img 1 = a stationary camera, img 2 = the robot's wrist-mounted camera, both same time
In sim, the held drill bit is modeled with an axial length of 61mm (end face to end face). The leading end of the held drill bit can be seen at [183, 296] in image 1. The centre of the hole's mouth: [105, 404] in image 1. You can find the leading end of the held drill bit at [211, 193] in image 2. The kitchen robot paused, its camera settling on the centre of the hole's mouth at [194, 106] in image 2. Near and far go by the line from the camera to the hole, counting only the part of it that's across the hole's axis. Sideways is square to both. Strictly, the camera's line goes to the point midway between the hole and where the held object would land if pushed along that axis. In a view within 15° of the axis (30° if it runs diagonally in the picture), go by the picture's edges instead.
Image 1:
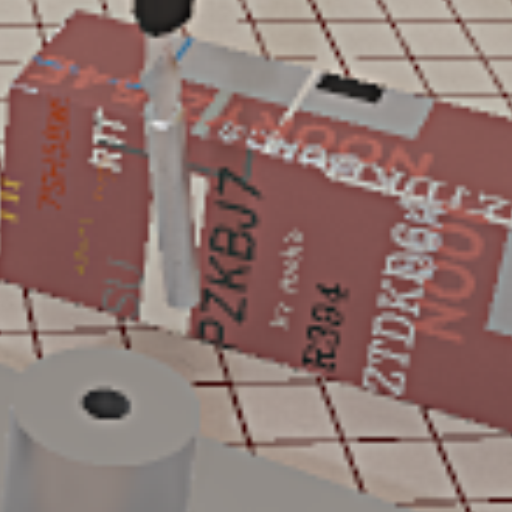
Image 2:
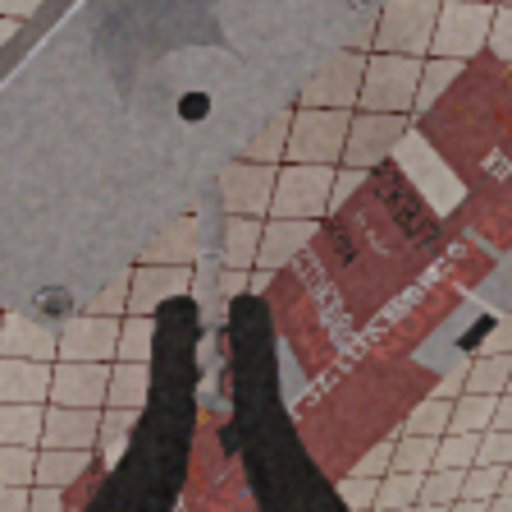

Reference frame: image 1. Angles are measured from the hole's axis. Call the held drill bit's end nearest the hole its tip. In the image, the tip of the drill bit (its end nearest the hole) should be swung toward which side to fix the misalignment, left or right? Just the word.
left

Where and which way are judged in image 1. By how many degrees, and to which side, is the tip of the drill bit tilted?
8° to the right

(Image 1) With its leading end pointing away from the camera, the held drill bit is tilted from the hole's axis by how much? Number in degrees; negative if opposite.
20

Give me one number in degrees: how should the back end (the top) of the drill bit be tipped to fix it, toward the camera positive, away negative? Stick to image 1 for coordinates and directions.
-20°

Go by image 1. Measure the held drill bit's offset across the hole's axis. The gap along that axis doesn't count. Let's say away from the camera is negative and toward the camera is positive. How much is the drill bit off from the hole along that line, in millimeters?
-2 mm

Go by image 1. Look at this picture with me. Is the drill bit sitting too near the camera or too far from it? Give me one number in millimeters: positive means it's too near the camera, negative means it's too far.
-2 mm

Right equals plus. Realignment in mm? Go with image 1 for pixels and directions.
-6 mm

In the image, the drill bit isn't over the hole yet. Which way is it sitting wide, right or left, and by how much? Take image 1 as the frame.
Right, 6 mm
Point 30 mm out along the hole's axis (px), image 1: [135, 139]
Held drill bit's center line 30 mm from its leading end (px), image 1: [161, 89]
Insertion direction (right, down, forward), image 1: [-0.05, 0.84, 0.54]
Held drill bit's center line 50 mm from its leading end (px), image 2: [213, 348]
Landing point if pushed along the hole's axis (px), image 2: [189, 147]
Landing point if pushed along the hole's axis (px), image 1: [169, 398]

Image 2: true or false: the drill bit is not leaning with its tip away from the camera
false

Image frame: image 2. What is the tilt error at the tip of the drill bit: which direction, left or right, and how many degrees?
Right, 7°

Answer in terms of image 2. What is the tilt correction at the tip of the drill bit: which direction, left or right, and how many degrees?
Left, 7°

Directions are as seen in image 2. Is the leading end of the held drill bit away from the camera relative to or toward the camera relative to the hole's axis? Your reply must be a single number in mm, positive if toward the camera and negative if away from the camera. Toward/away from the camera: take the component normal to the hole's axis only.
-6
